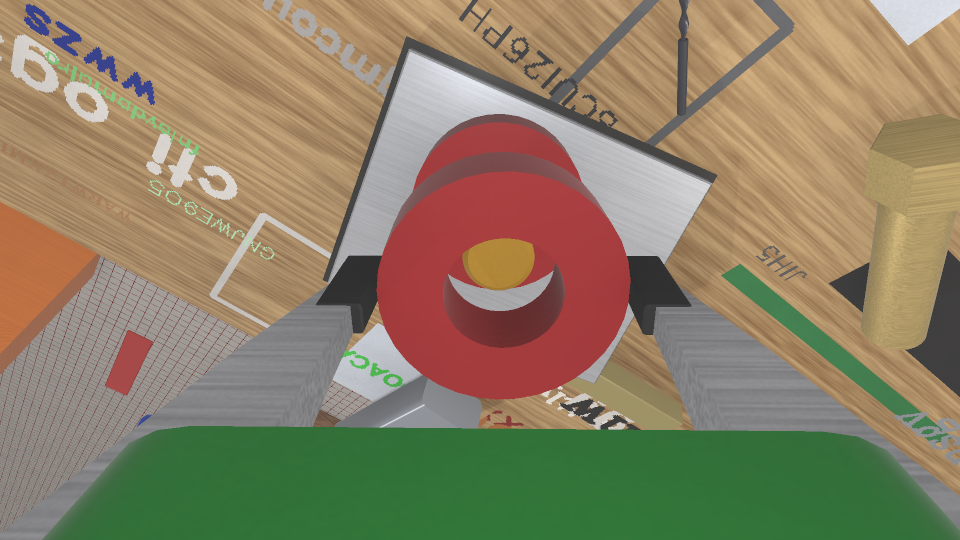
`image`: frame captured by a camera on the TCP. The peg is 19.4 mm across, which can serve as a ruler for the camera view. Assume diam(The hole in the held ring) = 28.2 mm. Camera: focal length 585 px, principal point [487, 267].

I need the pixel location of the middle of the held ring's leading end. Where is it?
[500, 263]
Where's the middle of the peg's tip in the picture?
[498, 260]
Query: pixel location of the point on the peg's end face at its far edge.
[498, 287]
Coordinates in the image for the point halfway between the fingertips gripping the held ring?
[502, 268]
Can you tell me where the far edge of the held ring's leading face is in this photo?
[501, 358]
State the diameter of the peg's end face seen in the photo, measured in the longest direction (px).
61 px
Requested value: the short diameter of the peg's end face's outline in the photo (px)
56 px
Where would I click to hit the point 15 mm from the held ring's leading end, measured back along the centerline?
[503, 288]
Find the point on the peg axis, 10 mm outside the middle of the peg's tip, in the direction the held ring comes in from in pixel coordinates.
[498, 275]
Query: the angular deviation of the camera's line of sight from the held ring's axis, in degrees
24°
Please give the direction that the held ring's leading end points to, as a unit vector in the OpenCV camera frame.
[-0.02, -0.41, 0.91]
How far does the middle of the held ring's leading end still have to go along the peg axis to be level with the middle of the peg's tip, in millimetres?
4 mm
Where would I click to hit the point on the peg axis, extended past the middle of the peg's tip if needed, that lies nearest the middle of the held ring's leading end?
[498, 265]
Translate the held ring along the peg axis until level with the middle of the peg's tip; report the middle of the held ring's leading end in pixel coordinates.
[500, 257]
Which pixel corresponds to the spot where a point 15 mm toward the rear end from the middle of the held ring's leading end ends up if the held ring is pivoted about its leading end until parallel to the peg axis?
[500, 287]
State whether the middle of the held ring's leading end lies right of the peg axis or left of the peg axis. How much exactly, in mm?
Right, 1 mm
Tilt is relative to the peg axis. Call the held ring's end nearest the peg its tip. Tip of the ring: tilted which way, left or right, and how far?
2° to the left
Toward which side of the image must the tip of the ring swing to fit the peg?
Right
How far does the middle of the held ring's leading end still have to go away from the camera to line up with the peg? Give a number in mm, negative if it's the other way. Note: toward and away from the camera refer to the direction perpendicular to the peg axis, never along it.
1
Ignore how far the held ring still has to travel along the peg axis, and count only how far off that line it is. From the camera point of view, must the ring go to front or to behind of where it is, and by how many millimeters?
To behind, 1 mm
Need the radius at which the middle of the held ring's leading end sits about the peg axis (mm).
1 mm
